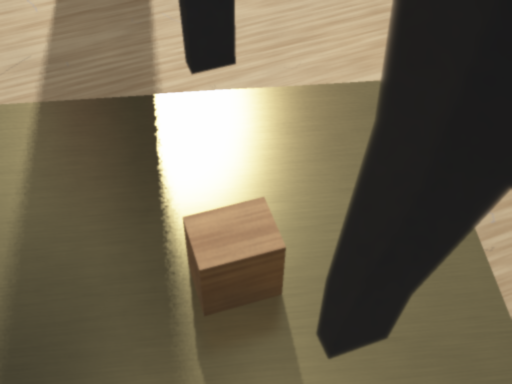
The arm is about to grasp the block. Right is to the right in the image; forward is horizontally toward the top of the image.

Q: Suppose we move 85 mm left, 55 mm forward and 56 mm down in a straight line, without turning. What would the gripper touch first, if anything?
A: Nothing
